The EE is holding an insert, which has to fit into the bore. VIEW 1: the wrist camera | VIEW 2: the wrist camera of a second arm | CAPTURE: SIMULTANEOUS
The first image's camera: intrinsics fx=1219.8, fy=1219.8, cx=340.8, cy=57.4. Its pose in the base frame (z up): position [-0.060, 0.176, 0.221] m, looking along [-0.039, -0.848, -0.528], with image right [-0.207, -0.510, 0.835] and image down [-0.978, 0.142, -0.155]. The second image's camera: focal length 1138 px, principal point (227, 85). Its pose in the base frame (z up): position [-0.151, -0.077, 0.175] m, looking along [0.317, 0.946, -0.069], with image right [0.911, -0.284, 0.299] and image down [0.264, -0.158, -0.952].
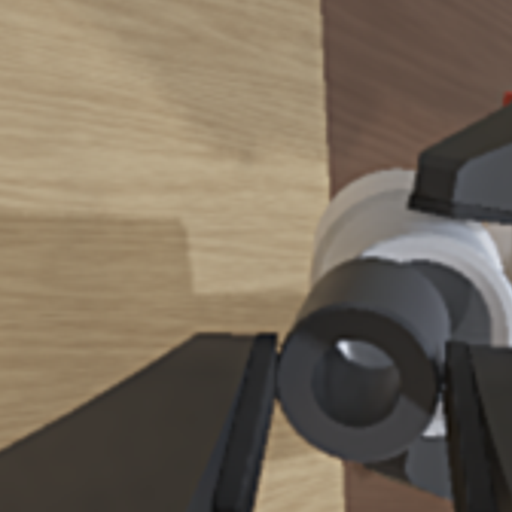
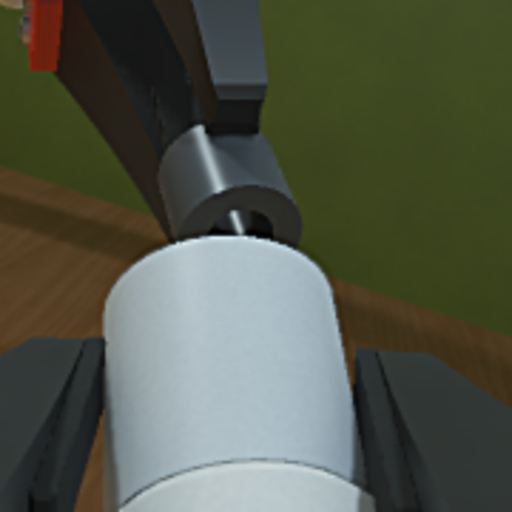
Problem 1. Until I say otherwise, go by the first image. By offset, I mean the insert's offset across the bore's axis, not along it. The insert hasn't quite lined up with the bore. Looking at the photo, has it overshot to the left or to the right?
It has overshot to the left.

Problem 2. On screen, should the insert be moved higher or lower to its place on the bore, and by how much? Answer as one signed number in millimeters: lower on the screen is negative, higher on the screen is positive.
-5.7 mm

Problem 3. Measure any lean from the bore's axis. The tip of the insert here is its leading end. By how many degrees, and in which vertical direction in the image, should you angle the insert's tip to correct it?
6° down

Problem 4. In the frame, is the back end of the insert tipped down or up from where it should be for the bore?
down

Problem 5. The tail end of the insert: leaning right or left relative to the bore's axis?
Left

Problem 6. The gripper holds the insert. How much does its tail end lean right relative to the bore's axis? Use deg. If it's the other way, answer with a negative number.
-9

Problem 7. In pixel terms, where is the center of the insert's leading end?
(374, 329)

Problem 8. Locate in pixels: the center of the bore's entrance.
(420, 336)

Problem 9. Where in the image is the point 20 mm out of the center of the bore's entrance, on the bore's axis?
(433, 383)

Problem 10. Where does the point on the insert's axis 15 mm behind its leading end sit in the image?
(356, 382)

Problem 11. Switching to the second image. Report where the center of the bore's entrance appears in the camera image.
(218, 311)

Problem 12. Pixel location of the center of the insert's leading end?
(240, 237)

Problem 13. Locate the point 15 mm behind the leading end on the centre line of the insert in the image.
(217, 171)

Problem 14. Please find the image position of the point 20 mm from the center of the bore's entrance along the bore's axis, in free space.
(206, 189)

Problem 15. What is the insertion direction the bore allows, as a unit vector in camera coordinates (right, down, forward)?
[0.08, 0.64, -0.77]

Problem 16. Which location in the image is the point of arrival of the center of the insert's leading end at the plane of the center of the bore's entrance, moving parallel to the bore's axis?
(254, 349)

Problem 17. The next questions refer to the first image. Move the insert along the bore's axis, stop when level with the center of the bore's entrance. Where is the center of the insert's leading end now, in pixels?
(369, 292)
